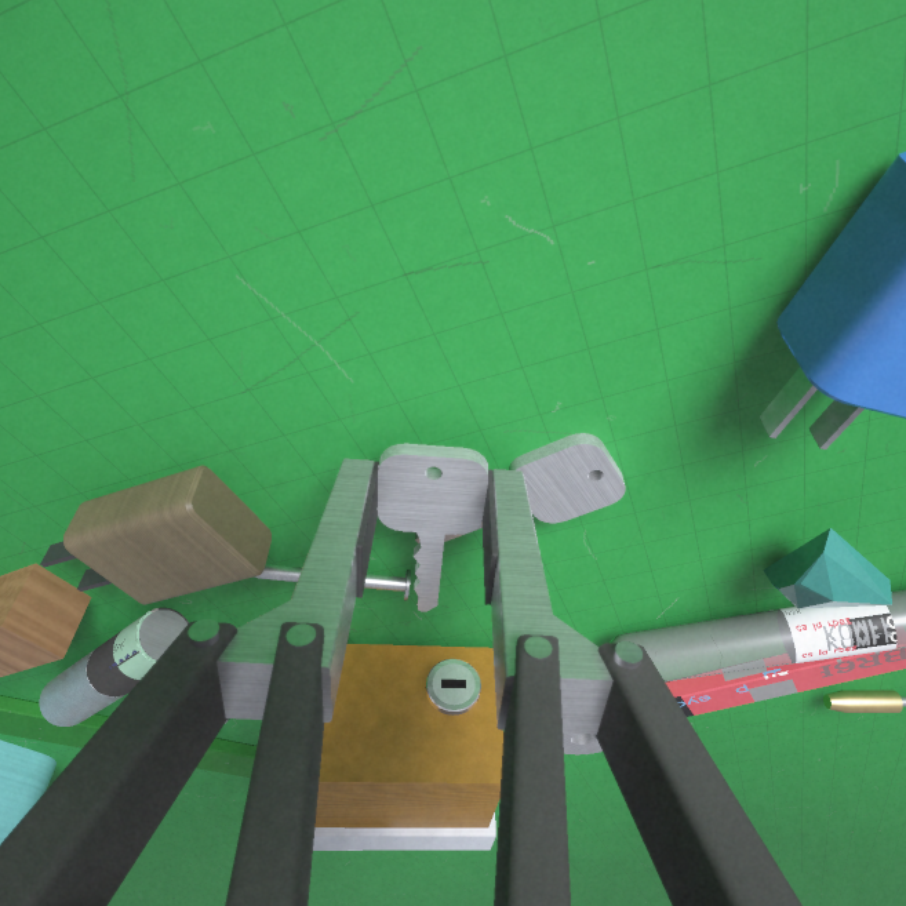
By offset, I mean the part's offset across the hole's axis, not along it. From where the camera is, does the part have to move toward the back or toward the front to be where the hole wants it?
front
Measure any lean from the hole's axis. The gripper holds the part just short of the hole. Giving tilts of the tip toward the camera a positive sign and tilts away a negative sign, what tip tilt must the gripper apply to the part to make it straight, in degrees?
-4°
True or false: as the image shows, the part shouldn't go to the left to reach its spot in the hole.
True
